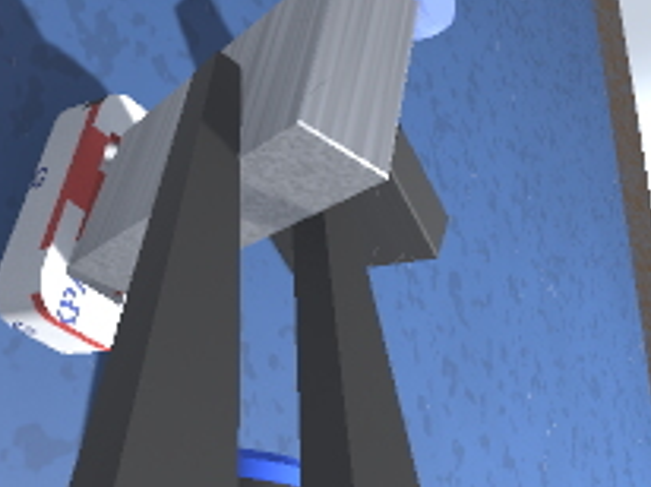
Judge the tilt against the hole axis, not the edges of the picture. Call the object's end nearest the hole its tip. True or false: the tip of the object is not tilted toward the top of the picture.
True

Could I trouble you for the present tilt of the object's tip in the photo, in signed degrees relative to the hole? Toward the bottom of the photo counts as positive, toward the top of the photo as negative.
+11°

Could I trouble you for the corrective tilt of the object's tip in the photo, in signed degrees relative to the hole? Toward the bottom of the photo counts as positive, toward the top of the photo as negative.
-11°

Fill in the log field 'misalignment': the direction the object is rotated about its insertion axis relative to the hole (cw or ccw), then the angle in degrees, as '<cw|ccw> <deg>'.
cw 3

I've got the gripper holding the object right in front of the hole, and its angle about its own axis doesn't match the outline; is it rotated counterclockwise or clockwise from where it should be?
It's rotated 3° clockwise from where it should be.

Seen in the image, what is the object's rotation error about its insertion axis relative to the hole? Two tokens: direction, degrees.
clockwise 3

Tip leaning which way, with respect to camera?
Away from the camera.
